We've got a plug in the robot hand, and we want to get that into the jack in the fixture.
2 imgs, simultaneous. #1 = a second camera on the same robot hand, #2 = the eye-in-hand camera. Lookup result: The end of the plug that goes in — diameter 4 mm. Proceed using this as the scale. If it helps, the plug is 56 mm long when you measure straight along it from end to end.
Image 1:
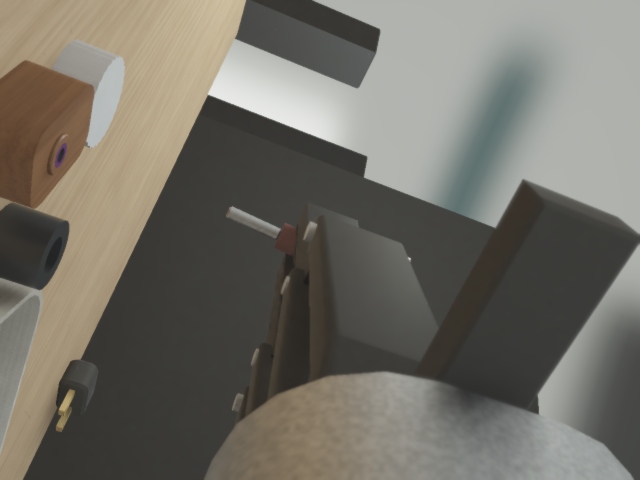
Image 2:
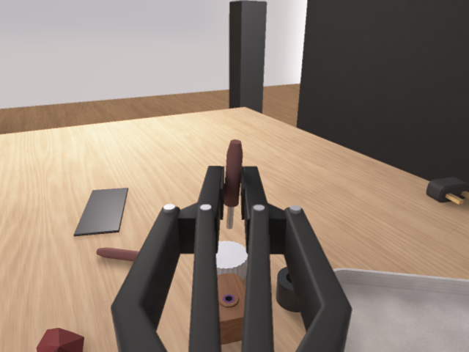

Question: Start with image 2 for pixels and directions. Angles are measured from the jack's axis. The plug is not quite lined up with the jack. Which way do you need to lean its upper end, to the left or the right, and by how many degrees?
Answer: To the left, 3°
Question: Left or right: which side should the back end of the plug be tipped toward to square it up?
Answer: Left
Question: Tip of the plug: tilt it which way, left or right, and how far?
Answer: 3° to the right
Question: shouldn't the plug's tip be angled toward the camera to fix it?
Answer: yes
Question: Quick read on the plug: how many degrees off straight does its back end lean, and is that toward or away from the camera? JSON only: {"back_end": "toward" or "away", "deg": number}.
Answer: {"back_end": "toward", "deg": 5}
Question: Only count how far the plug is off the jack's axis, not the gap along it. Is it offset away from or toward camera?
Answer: Away
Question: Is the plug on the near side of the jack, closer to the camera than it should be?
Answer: No
